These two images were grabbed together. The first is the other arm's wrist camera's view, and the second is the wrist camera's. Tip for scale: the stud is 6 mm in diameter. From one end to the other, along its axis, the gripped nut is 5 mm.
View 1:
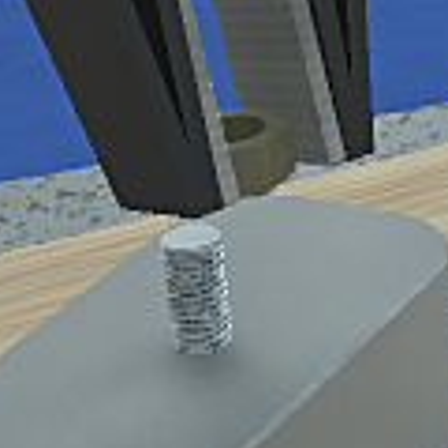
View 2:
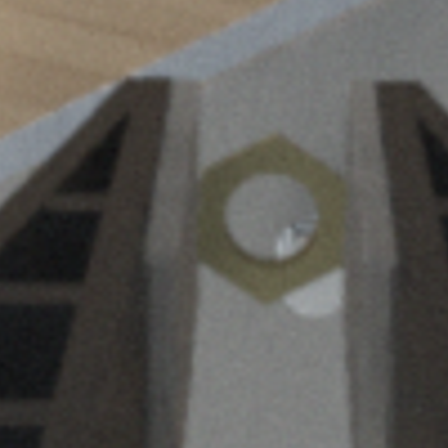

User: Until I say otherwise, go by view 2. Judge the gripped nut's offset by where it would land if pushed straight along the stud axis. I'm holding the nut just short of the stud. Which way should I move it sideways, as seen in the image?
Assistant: Right.
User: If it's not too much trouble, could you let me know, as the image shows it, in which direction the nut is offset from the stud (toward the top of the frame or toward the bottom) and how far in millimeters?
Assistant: Toward the top of the frame, 5.3 mm
